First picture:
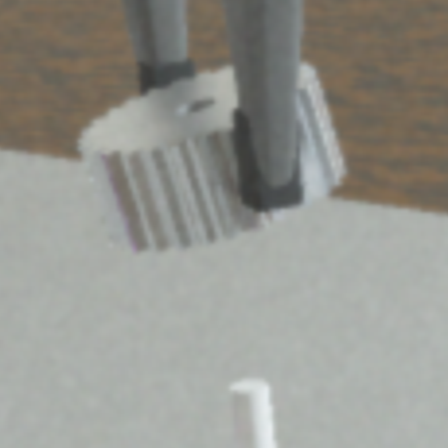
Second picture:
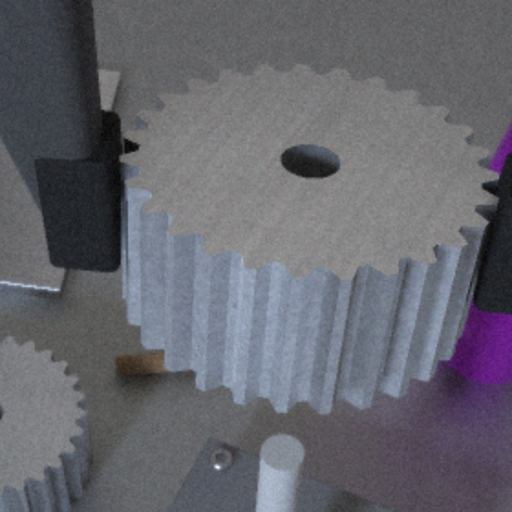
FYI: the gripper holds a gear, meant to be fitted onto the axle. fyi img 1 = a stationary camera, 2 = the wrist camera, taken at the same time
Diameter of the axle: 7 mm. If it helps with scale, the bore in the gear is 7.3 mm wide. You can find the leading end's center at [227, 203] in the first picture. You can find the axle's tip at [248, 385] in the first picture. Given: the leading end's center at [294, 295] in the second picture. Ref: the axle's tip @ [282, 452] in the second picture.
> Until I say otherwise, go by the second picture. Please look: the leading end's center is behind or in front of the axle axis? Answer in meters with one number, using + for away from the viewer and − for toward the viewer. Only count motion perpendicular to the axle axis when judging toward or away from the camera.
0.0007
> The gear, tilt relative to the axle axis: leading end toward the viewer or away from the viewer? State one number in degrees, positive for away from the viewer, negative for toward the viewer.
-11
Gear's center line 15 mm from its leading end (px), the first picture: [203, 129]
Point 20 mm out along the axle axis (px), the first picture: [237, 283]
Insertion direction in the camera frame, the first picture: [0.10, 0.98, 0.19]
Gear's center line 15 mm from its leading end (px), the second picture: [306, 195]
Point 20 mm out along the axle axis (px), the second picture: [291, 375]
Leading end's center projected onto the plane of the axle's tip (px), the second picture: [277, 448]
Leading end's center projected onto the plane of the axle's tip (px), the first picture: [246, 387]
